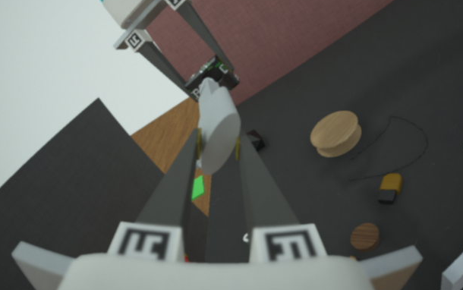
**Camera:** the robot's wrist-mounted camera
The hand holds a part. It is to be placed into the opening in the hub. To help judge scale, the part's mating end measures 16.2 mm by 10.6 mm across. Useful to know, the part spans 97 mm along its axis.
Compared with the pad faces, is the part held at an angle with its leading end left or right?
left

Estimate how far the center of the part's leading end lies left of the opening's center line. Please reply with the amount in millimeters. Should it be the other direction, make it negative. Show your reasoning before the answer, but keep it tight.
Leading end at (207, 86), opening at (212, 77)
Gap along the axis ≈ 16.3 mm
Pushed straight in, it lands at (208, 81)
Its miss has a component of 3.2 px left
Scale that way ≈ 1.12 px/mm
Offset = 3.2 / 1.12 = 2.9 mm
=> 2.9

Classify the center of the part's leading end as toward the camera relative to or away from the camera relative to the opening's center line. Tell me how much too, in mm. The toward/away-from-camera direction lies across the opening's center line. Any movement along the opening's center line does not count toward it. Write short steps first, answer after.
Leading end at (207, 86), opening at (212, 77)
Gap along the axis ≈ 16.3 mm
Pushed straight in, it lands at (208, 81)
Its miss has a component of 5.0 px away from the camera
Scale that way ≈ 1.07 px/mm
Offset = 5.0 / 1.07 = 4.7 mm
=> away, 4.7 mm

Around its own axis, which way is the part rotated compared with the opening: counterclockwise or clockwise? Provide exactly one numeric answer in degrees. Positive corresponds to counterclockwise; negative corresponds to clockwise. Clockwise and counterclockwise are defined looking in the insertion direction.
23

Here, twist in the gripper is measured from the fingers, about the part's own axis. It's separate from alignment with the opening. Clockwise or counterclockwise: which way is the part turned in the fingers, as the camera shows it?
clockwise

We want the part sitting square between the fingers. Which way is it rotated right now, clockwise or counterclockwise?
Right now it's rotated clockwise, by 23°.

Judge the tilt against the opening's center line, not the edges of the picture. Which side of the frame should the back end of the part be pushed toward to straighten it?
Left

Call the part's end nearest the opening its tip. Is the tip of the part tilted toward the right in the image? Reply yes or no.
no
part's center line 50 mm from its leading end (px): (212, 109)
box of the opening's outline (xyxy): [203, 68, 222, 86]
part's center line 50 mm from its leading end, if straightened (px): (201, 109)
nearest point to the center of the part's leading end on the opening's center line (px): (211, 82)
